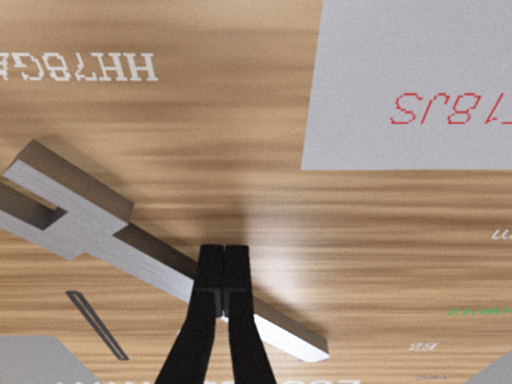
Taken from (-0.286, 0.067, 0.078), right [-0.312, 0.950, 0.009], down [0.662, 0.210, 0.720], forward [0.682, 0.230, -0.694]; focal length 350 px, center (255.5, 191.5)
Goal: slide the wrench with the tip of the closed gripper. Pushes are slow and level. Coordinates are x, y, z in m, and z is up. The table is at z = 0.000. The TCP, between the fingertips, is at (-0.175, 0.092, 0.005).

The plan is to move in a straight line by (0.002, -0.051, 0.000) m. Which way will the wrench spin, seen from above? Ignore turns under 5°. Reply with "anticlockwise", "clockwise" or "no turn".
anticlockwise
